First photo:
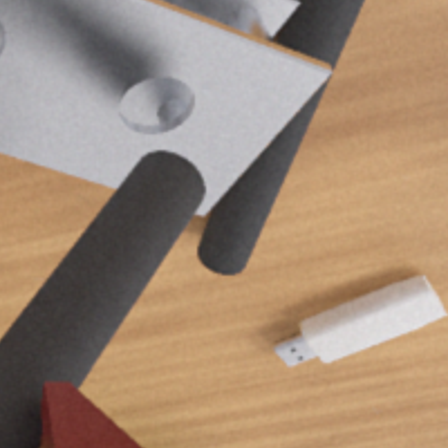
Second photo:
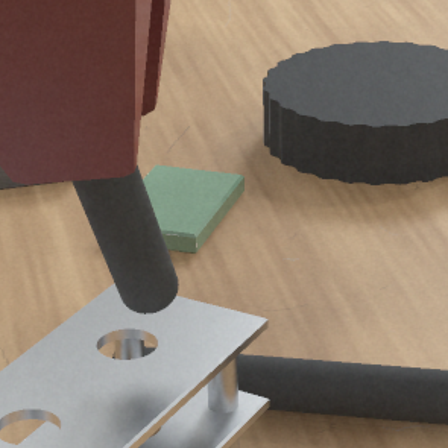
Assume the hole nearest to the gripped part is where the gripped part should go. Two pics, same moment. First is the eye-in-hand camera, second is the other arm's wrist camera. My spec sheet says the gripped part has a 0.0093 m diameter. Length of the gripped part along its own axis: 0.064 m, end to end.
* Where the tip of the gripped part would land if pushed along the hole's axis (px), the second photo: [151, 343]
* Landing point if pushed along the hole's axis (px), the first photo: [156, 128]
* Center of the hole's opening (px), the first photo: [157, 106]
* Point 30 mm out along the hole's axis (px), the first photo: [204, 288]
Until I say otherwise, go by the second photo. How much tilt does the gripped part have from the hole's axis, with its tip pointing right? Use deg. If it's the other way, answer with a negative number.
10
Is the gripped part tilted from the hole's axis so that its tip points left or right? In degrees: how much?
Right, 10°
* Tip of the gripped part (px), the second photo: [149, 287]
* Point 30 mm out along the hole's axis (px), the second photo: [117, 169]
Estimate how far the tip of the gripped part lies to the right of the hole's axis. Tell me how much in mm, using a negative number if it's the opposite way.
4
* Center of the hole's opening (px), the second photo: [127, 344]
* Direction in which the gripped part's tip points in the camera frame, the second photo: [0.20, 0.52, 0.83]
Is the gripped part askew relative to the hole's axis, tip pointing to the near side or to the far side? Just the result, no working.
Far side
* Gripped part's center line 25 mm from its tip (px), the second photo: [116, 203]
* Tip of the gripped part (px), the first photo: [169, 182]
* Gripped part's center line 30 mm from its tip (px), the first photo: [58, 337]
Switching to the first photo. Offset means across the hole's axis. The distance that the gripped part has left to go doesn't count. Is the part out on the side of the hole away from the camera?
Yes
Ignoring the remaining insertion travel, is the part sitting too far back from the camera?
Yes.
